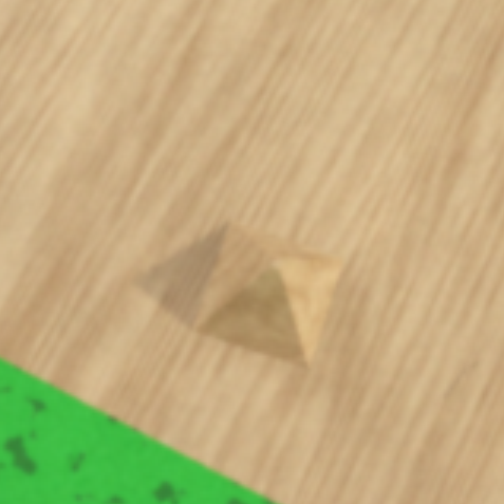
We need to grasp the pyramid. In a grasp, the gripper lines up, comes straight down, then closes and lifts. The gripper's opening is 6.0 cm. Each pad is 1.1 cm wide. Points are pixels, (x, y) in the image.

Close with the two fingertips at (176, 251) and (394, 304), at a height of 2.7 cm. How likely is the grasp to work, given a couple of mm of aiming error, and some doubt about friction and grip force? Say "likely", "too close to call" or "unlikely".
too close to call
